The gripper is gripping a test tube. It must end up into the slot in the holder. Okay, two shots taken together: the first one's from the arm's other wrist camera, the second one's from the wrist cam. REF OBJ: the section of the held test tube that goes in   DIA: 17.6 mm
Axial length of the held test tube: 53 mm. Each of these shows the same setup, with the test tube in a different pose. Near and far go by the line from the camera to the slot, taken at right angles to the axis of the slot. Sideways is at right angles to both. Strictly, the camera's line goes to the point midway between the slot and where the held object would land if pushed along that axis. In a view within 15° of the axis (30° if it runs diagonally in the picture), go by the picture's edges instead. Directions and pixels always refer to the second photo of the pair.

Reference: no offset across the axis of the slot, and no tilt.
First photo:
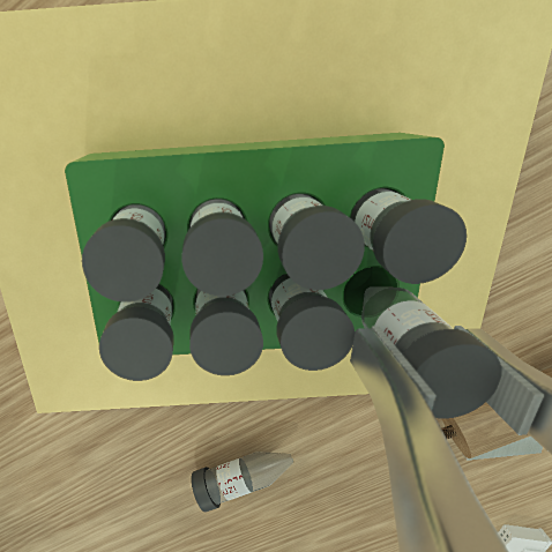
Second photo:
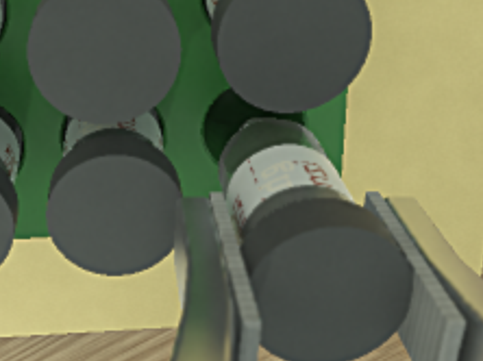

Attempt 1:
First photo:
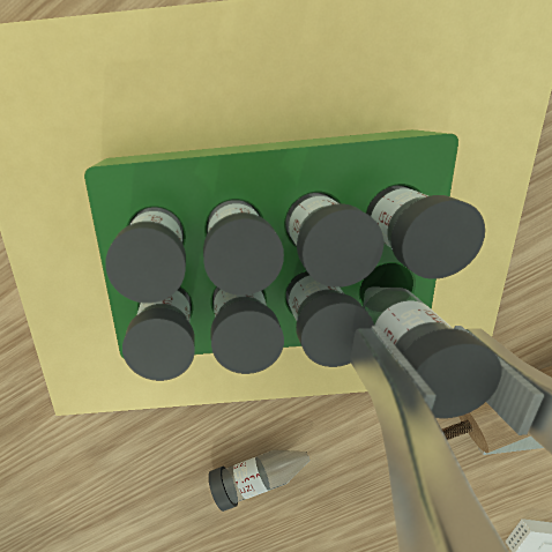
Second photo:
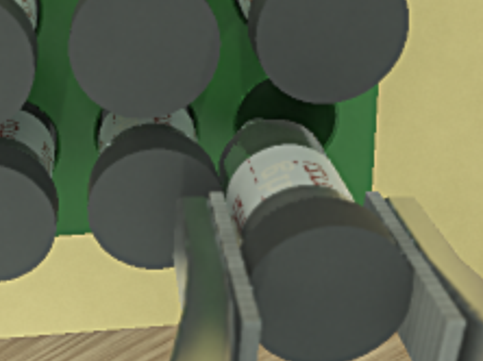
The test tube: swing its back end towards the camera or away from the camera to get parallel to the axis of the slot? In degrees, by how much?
0°
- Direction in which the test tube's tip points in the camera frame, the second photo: [-0.01, -0.43, 0.90]

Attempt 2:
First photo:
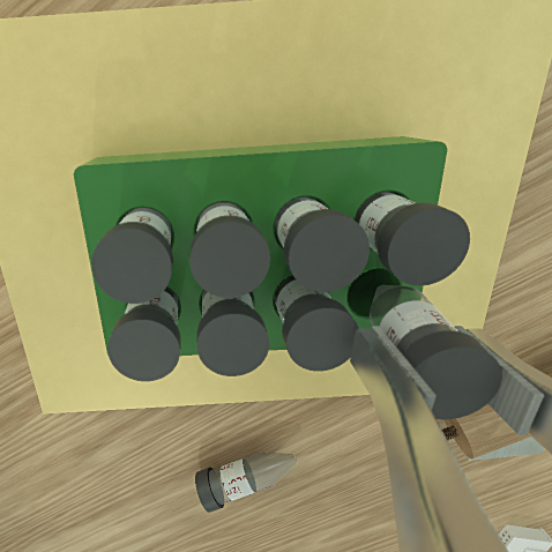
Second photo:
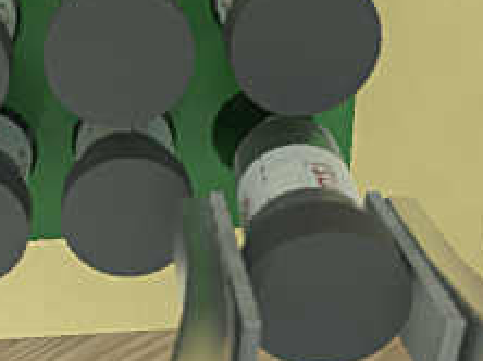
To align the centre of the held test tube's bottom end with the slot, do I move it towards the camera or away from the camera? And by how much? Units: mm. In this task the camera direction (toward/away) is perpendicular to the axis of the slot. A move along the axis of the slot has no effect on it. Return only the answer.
1.1 mm away
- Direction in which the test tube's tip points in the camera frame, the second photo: [0.06, -0.45, 0.89]

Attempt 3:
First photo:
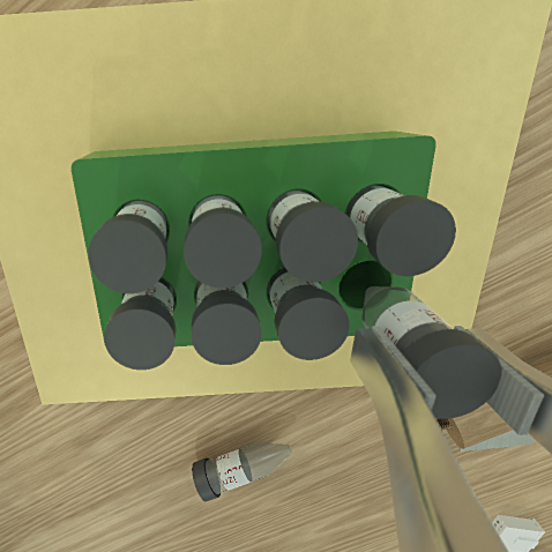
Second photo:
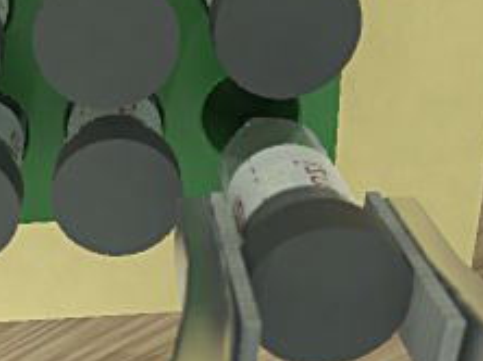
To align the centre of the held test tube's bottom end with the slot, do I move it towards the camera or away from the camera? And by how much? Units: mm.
0.1 mm away
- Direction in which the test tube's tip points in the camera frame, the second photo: [-0.01, -0.44, 0.90]
